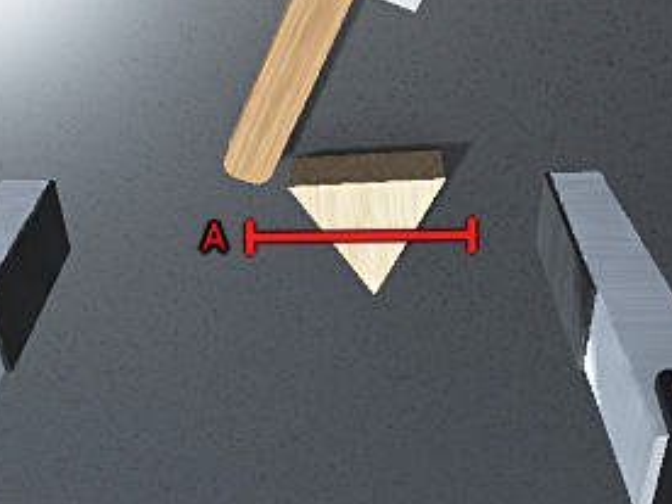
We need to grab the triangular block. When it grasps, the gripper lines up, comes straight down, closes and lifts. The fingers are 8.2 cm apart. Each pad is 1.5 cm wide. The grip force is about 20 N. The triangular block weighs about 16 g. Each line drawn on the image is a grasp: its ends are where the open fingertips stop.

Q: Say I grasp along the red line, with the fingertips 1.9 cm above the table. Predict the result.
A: A finger catches its edge, and pushes it aside.
